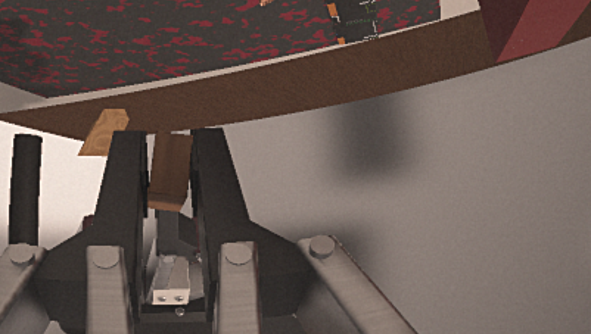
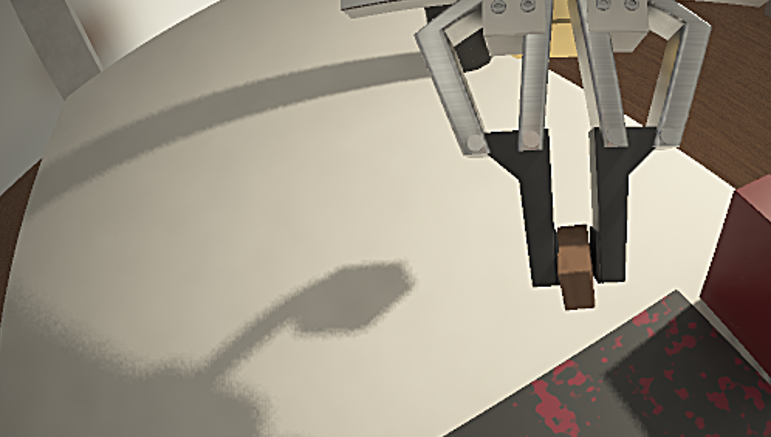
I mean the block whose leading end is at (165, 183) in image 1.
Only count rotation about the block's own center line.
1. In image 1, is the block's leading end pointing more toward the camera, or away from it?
away

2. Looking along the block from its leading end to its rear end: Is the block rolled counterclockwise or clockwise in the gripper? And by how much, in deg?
counterclockwise, 7 degrees

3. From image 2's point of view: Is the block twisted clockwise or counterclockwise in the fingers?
counterclockwise

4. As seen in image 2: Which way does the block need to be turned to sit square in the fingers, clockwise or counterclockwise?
clockwise
